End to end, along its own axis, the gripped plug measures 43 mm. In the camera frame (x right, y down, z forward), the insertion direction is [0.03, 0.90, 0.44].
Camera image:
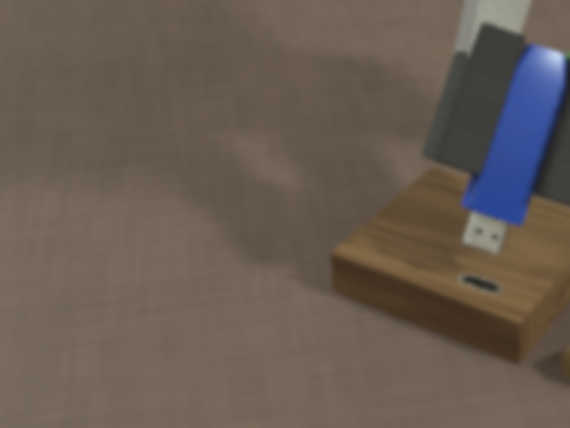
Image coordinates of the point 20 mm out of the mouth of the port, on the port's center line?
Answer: (481, 202)
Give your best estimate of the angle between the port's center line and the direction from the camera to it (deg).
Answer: 53°
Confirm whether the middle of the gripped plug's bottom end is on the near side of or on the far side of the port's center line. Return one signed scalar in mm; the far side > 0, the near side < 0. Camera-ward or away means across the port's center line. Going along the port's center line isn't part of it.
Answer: 0.8
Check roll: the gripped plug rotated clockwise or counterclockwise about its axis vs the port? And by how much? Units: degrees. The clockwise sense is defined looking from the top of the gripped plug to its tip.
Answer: Unclear from this view: somewhere between 23° counterclockwise and 52° counterclockwise. I'd look again from closer, or from another side.
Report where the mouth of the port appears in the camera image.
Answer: (480, 283)
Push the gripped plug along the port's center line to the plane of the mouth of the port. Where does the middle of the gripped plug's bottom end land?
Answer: (480, 281)
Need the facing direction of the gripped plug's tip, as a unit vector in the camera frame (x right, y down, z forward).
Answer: [-0.32, 0.95, -0.05]
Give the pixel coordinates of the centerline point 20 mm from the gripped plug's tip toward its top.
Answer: (510, 156)
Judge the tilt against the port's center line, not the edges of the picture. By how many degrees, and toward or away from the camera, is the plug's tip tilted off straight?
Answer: 31 degrees, toward the camera.
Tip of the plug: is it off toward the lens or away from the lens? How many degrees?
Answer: Toward the lens, 31°
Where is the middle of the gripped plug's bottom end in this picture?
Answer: (480, 248)
